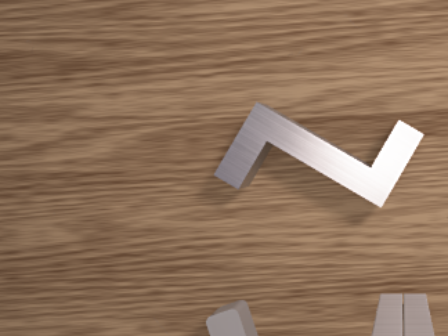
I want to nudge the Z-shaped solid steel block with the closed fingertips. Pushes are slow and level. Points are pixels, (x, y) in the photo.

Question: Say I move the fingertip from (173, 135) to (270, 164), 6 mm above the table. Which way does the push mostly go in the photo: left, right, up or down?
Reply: right

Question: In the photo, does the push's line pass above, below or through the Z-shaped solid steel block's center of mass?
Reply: Below it

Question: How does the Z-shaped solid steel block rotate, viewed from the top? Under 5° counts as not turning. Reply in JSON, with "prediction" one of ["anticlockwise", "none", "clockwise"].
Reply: {"prediction": "anticlockwise"}
